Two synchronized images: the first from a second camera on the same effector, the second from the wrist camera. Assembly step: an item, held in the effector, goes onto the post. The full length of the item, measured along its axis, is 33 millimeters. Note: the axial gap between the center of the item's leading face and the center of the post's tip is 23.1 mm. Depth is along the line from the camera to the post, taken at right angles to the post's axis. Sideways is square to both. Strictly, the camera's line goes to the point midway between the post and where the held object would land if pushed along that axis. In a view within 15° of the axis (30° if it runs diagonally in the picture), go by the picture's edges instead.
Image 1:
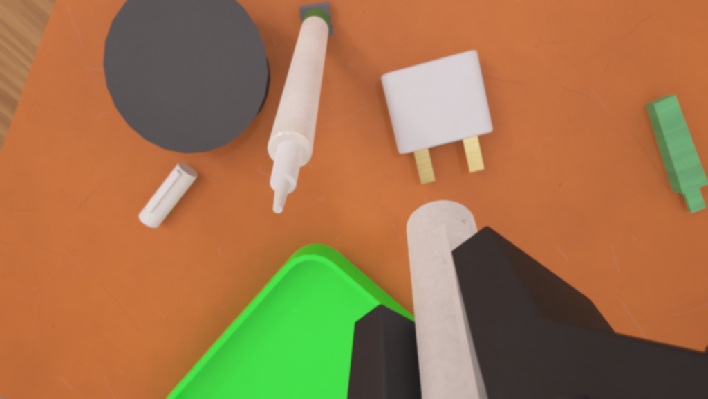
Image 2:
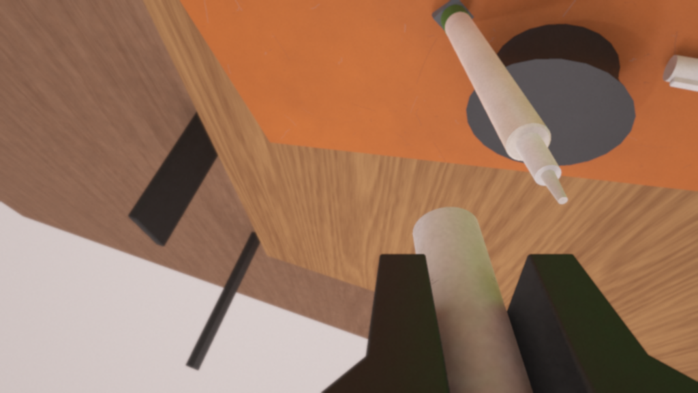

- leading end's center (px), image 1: [440, 225]
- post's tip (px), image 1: [277, 209]
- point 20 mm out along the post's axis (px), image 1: [263, 279]
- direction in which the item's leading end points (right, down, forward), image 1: [0.03, -0.61, 0.79]
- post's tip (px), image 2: [562, 200]
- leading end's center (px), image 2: [445, 229]
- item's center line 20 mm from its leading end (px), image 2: [472, 343]
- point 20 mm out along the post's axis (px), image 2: [604, 269]
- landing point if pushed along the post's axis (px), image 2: [425, 150]
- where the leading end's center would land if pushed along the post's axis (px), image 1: [422, 146]
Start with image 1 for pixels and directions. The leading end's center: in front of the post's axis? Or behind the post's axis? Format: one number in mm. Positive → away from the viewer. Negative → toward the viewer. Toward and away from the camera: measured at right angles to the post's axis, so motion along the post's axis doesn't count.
-17.2
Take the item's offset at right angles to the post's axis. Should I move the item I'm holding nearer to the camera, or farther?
I should move it farther.
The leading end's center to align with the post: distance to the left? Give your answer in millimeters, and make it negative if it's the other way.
29.6
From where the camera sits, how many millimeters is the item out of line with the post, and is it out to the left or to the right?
29.6 mm, to the right
